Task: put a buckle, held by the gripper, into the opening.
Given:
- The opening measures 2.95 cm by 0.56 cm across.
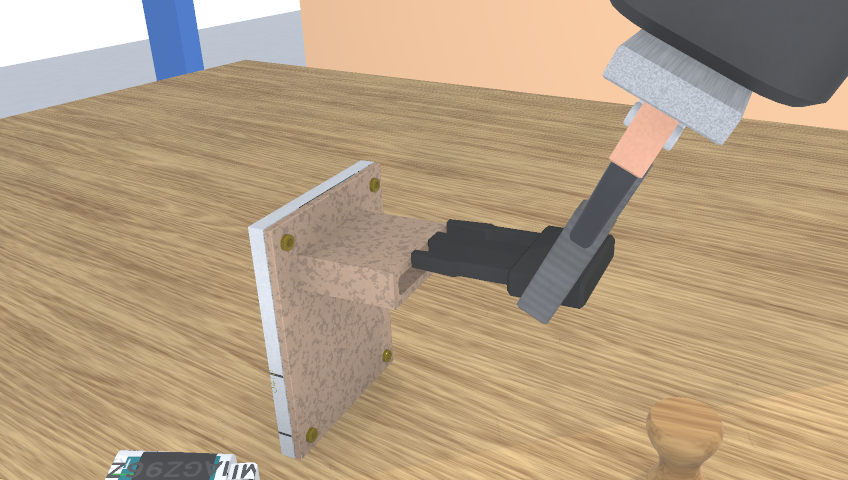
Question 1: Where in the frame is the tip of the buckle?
(431, 242)
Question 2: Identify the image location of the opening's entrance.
(423, 264)
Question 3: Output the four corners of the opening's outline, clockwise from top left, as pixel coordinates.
(398, 277), (445, 235), (445, 252), (399, 296)
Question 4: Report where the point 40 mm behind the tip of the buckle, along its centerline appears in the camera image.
(570, 265)
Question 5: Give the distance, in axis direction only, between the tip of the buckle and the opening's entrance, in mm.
1.1 mm
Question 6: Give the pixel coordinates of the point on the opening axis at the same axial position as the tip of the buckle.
(426, 265)
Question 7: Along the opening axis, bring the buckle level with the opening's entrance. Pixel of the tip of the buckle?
(428, 241)
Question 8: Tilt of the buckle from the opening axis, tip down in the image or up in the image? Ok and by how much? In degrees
0°
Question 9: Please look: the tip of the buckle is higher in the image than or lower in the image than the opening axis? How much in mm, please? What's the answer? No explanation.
higher, 6.6 mm
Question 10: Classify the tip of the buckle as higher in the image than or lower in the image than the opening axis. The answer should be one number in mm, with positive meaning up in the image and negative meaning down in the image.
6.6
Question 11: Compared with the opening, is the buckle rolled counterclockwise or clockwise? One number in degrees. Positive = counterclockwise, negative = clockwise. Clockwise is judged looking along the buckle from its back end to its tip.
0
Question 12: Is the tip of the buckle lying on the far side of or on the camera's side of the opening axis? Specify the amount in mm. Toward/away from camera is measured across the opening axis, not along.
far side, 0.6 mm
